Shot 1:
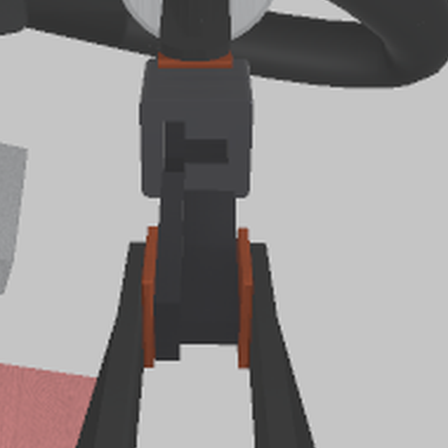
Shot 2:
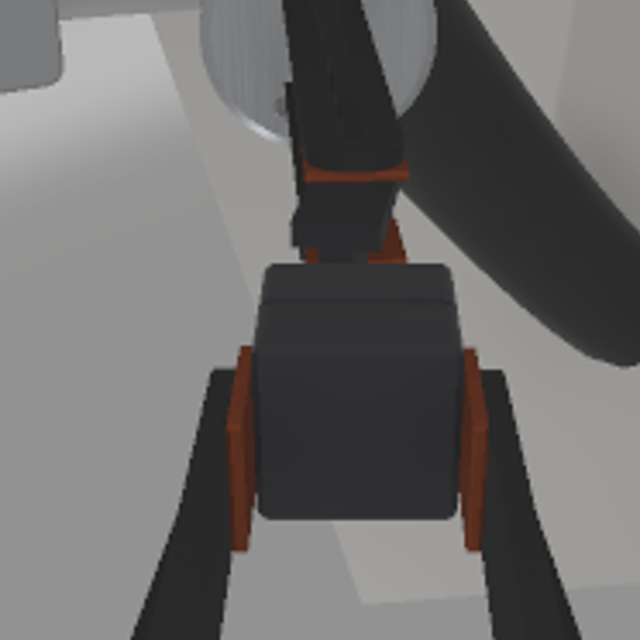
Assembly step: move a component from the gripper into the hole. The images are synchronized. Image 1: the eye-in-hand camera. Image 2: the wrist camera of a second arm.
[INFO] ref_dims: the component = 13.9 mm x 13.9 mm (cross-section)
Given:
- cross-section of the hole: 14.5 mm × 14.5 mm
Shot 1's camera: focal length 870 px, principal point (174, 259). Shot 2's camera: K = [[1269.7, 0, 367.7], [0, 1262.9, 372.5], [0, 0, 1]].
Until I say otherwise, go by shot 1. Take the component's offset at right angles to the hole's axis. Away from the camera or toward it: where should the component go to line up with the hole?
Away from it
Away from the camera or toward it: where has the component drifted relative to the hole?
Toward it
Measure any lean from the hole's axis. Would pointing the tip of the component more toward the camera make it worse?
Yes
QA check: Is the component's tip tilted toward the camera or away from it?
The tip is tilted 8° toward the camera.
